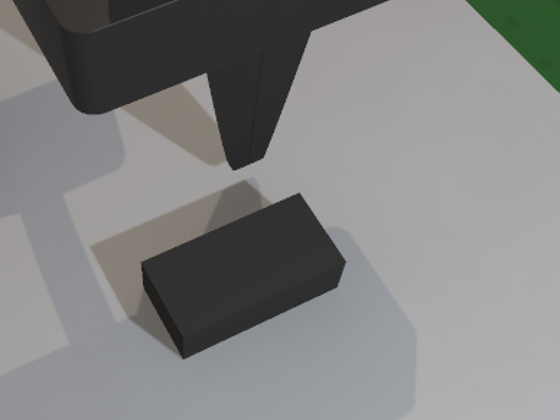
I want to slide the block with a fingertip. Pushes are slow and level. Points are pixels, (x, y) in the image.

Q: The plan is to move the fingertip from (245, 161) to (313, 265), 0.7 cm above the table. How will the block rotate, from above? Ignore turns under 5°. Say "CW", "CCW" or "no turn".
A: CW
